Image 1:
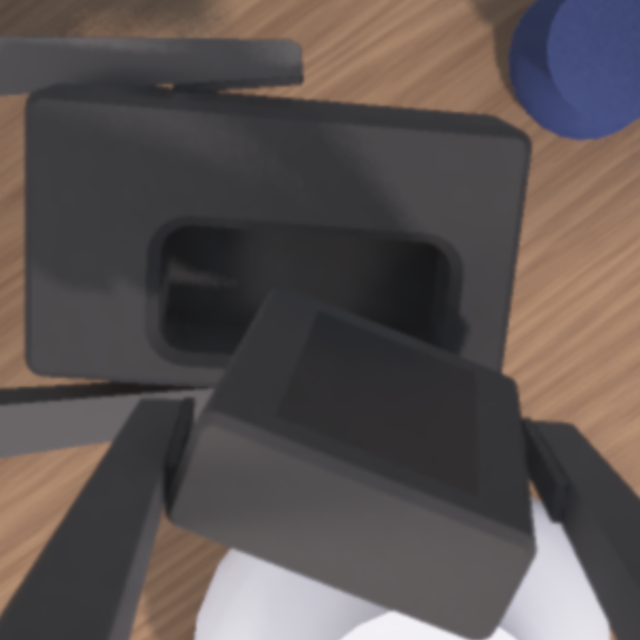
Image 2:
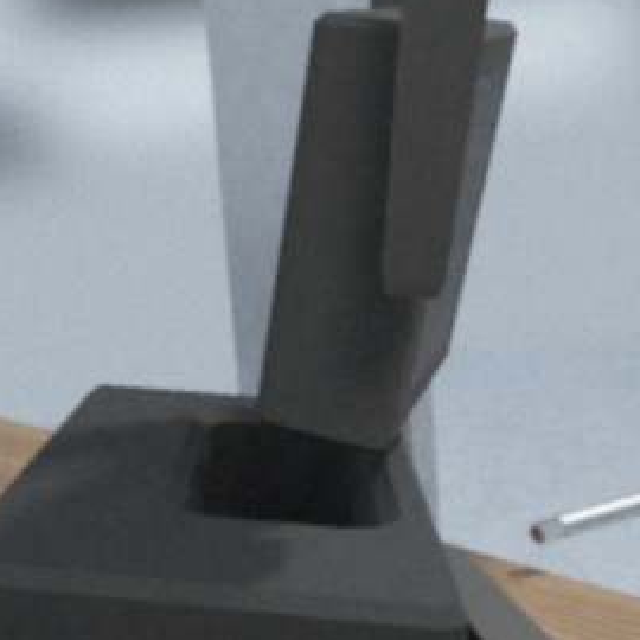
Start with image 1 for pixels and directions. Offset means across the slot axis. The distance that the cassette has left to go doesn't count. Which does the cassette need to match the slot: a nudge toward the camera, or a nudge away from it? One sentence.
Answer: It needs a nudge toward the camera.
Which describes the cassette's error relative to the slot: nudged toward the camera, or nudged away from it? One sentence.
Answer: It's nudged away from the camera.
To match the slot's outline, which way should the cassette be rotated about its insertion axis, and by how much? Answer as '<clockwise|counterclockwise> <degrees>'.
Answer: counterclockwise 16
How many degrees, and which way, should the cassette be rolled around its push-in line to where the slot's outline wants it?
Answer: 16° counterclockwise.
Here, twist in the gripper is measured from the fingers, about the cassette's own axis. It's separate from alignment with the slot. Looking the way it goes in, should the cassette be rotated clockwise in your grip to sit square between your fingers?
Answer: No
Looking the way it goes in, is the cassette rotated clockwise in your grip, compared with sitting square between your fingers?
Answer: Yes
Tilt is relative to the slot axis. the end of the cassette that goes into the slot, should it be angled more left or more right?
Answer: left
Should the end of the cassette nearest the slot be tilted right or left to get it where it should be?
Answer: left
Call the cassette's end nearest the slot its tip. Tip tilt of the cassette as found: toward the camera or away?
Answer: As found, the tip is tilted 2° toward the camera.
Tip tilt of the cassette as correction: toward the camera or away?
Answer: As correction, the tip should be tilted 2° away from the camera.
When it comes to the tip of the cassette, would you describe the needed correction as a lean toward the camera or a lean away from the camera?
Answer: Away
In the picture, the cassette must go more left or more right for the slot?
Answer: More left
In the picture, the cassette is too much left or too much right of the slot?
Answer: Too much right
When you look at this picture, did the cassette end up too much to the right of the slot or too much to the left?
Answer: right
